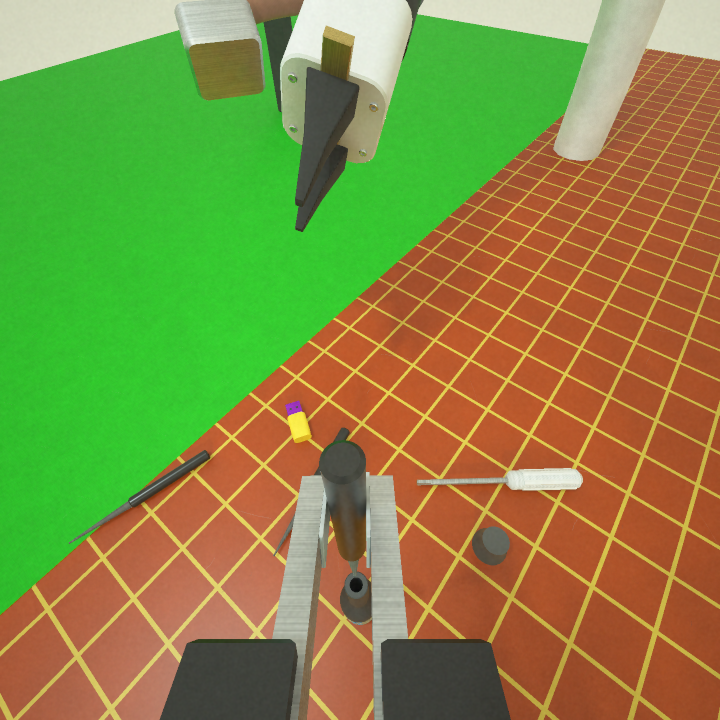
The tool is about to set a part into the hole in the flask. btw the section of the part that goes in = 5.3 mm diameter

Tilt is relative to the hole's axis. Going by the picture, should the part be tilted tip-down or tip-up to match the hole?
tip-up
